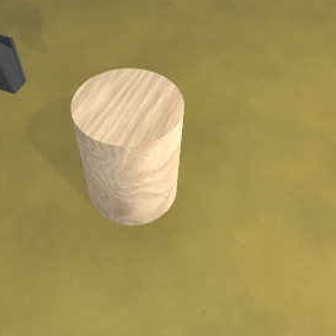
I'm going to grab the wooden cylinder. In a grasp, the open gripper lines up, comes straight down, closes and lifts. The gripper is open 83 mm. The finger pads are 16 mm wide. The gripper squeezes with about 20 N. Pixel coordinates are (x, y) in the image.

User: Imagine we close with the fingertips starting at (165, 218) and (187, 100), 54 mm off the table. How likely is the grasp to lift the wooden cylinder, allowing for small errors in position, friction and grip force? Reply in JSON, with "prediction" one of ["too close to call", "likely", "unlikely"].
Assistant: {"prediction": "unlikely"}
